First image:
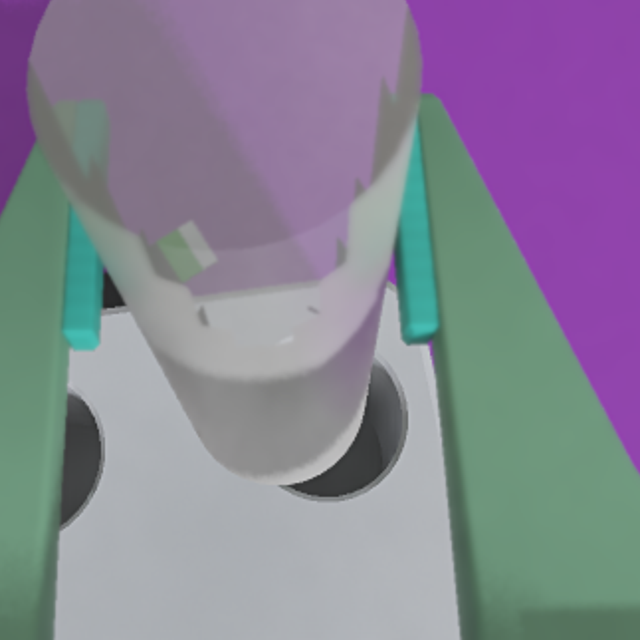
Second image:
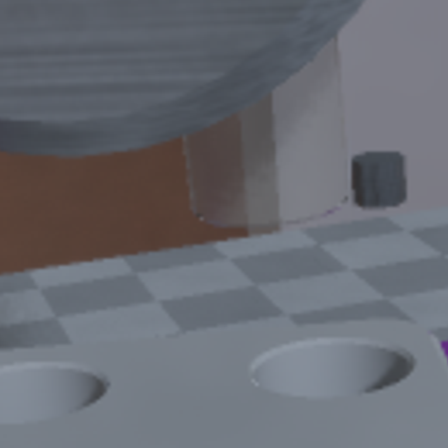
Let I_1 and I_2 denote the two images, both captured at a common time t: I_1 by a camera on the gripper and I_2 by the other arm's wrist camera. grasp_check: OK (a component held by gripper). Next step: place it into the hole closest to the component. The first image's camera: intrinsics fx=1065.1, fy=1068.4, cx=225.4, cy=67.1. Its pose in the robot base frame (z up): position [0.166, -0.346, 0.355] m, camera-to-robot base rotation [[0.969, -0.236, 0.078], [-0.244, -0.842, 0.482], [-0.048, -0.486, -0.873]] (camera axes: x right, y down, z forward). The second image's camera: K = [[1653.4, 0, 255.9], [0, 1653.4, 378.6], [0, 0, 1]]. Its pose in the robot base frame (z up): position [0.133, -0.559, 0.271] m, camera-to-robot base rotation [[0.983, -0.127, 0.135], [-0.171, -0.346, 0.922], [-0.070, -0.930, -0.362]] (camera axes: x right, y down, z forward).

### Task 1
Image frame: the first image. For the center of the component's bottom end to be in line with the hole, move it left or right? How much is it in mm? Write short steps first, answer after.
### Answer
Lower end at (276, 392), hole at (324, 412)
Gap along the axis ≈ 27.7 mm
Pushed straight in, it lands at (277, 429)
Its miss has a component of 47.3 px left
Scale that way ≈ 6.15 px/mm
Offset = 47.3 / 6.15 = 7.7 mm
Final answer: right, 7.7 mm
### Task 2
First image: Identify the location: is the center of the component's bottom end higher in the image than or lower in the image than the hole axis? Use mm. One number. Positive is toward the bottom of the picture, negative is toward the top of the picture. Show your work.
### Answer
Lower end at (276, 392), hole at (324, 412)
Gap along the axis ≈ 27.7 mm
Pushed straight in, it lands at (277, 429)
Its miss has a component of 16.6 px toward the bottom of the picture
Scale that way ≈ 6.38 px/mm
Offset = 16.6 / 6.38 = 2.6 mm
Final answer: 2.6
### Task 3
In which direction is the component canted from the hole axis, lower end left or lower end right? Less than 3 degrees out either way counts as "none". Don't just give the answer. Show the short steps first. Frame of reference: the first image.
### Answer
Lower end at (276, 392)
50 mm back along its center line: (258, 281)
If it were straight, that would be at (272, 280)
The difference has a component of 14.7 px left
At about 10.12 px/mm, that's 14.7 / 10.12 = 1.5 mm
Its tail end leans asin(1.5 / 50) = 2° that way, so its lower end points right
Final answer: none
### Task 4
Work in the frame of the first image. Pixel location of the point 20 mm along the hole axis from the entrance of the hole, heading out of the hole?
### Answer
(328, 385)
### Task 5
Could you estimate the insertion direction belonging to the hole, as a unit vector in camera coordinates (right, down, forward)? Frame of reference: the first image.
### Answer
[0.05, 0.49, 0.87]
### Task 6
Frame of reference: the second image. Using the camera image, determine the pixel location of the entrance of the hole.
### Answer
(331, 365)
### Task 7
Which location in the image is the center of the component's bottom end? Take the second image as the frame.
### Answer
(271, 207)
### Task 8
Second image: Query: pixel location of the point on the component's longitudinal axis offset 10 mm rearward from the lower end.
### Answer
(265, 144)
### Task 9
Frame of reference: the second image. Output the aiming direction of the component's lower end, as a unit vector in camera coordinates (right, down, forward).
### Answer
[0.10, 0.93, 0.36]
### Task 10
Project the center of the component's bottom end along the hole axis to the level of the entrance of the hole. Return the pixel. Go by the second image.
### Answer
(283, 373)
